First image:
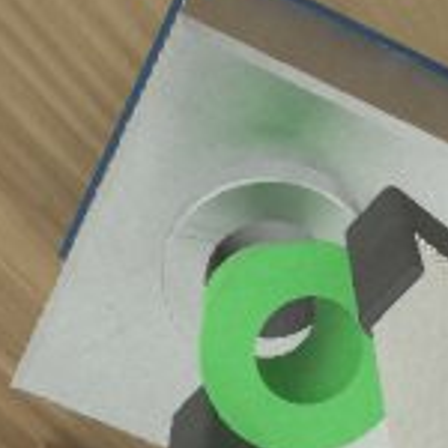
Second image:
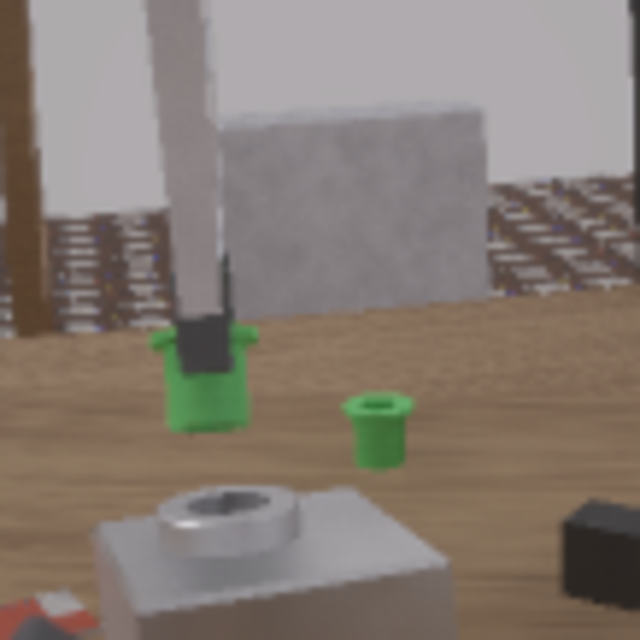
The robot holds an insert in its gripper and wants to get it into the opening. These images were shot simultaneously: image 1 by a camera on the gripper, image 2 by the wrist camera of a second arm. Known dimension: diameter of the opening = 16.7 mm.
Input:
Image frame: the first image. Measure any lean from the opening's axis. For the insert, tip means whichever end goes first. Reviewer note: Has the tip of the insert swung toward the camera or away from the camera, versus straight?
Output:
The tip has swung 15° away from the camera.
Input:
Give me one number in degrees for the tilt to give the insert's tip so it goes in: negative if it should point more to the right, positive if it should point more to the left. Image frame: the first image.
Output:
-12°
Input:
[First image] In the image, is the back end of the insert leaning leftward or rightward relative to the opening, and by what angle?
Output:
Rightward, 12°
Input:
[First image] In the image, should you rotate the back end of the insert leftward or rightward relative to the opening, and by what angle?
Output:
Leftward, 12°
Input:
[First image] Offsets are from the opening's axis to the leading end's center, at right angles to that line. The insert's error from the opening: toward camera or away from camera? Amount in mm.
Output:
Toward camera, 3 mm.
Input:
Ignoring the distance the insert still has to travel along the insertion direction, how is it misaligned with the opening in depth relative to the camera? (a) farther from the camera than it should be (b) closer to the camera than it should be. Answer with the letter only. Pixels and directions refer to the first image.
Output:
b
